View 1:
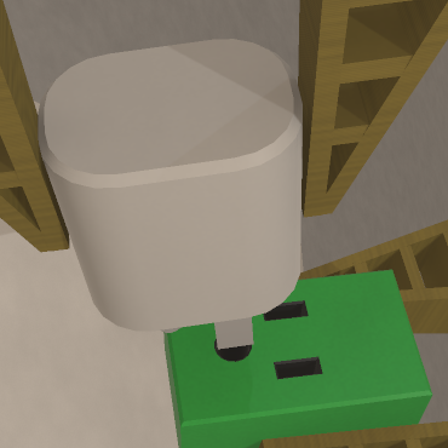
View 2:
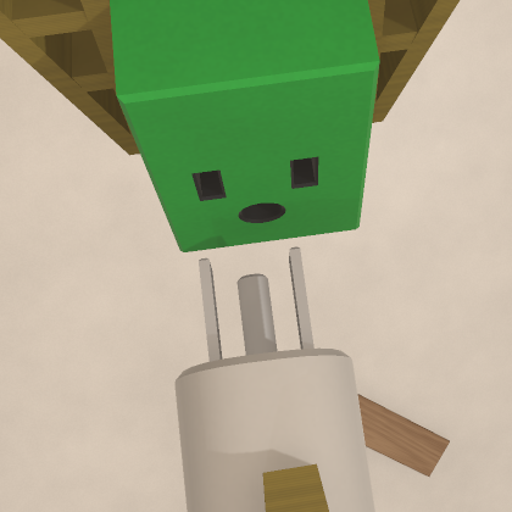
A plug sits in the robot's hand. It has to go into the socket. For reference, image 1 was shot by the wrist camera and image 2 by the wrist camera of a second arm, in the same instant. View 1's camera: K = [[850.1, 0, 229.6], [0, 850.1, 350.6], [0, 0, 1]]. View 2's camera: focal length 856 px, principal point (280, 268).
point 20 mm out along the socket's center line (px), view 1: (272, 277)
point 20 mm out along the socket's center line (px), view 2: (277, 334)

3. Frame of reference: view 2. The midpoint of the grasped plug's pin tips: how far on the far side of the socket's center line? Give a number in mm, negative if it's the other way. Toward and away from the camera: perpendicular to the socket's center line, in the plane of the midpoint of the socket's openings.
11

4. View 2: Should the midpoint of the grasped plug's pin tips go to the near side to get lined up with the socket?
yes
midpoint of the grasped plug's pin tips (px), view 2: (250, 267)
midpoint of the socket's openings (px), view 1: (264, 341)
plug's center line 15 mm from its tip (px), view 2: (263, 367)

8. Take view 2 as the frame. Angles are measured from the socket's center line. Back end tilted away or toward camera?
away

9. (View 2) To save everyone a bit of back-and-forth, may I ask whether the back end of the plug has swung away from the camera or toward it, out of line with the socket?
Away
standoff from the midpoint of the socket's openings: 6 mm

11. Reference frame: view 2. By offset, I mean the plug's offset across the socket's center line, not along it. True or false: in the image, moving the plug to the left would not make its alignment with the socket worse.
False

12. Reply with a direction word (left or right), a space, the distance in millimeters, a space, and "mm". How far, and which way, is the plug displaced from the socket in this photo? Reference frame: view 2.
left 3 mm
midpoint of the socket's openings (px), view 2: (259, 196)
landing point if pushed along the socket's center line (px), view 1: (202, 336)
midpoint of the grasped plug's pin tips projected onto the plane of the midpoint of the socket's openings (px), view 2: (246, 229)
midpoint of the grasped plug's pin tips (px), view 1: (202, 318)
